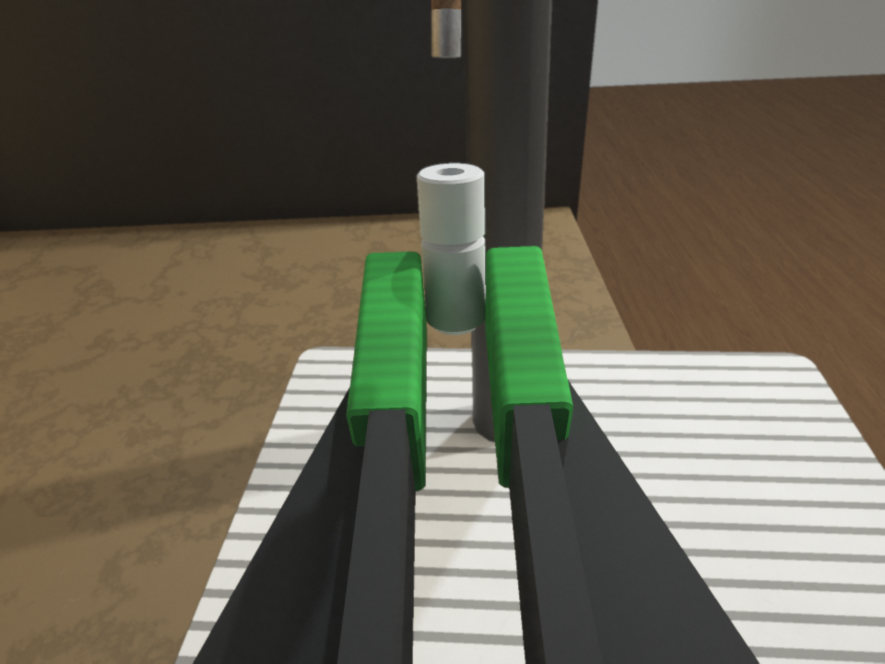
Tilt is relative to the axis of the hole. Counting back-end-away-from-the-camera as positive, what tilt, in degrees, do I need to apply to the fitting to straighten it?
-8 degrees

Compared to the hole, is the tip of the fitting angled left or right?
Left.

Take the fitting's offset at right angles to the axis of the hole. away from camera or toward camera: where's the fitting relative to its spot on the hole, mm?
toward camera, 2.4 mm

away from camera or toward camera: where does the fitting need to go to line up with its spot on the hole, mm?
away from camera, 2.4 mm

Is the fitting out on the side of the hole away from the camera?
No
